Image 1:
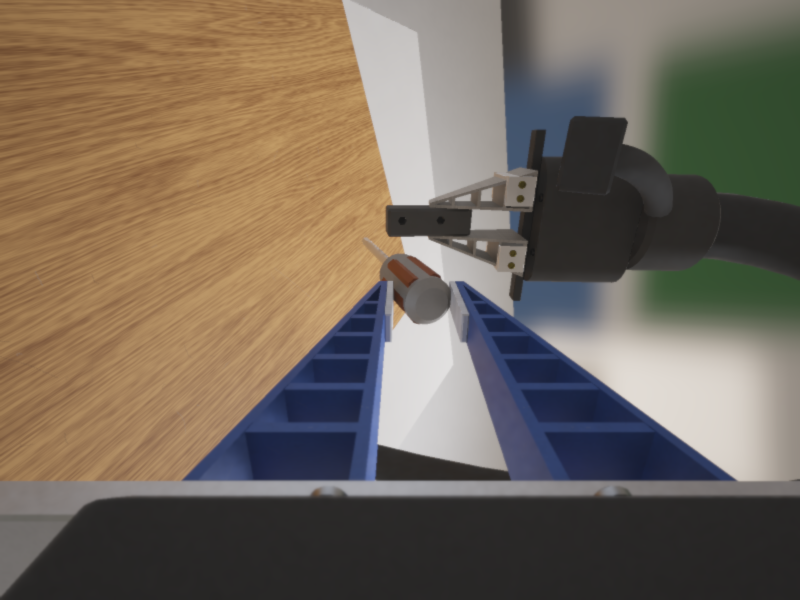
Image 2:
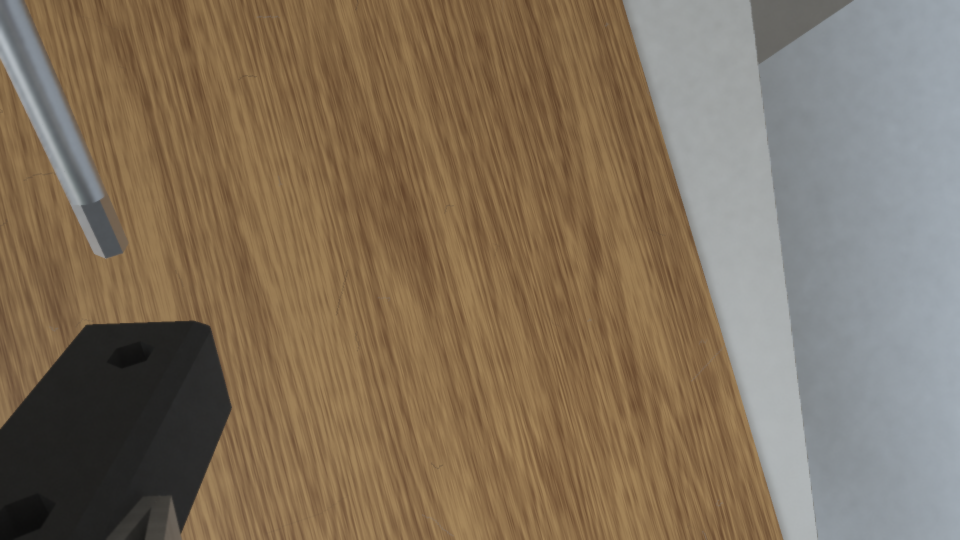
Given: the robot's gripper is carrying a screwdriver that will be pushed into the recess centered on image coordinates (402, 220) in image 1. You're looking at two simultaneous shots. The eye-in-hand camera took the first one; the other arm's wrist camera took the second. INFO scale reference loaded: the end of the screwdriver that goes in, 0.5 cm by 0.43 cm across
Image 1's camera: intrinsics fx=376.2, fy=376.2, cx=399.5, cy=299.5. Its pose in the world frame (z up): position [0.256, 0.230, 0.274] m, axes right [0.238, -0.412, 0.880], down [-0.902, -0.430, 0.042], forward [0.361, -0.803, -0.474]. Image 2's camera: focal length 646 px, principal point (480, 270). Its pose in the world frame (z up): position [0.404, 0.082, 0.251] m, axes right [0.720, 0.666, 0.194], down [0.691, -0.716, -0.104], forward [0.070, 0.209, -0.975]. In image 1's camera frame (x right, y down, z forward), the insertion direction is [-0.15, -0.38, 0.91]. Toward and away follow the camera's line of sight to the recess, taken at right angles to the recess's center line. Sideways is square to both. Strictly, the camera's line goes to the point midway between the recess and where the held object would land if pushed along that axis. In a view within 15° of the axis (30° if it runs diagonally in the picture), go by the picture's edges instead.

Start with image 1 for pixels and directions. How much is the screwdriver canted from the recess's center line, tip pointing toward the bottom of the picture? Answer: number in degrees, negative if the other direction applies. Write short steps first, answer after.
Tip at (365, 241)
50 mm back along its center line: (388, 263)
If it were straight, that would be at (371, 264)
The difference has a component of 0.5 px toward the top of the picture
At about 1.92 px/mm, that's 0.5 / 1.92 = 0.3 mm
Its back end leans asin(0.3 / 50) = 0° that way
So: 0
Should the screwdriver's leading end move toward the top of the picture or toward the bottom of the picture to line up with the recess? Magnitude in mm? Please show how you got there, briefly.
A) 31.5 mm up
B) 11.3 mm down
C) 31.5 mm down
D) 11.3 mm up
Tip at (365, 241), recess at (402, 220)
Gap along the axis ≈ 2.7 mm
Pushed straight in, it lands at (364, 239)
Its miss has a component of 17.9 px toward the bottom of the picture
Scale that way ≈ 1.59 px/mm
Offset = 17.9 / 1.59 = 11.3 mm
So: D
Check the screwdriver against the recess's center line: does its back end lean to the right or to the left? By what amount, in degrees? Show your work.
Tip at (365, 241)
50 mm back along its center line: (388, 263)
If it were straight, that would be at (371, 264)
The difference has a component of 17.2 px to the right
At about 2.0 px/mm, that's 17.2 / 2.0 = 8.6 mm
Its back end leans asin(8.6 / 50) = 10° that way, so its tip points to the left
So: Right, 10°
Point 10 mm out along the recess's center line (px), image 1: (404, 224)
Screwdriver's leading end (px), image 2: (112, 249)
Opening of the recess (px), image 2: (131, 354)
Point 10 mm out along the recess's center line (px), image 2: (107, 286)
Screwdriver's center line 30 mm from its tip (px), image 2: (26, 60)
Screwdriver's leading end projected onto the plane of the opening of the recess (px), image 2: (117, 264)
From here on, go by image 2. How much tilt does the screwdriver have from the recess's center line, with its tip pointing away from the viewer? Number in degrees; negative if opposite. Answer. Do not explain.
9
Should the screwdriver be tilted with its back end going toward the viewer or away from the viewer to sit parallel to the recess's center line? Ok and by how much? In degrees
Away, 9°
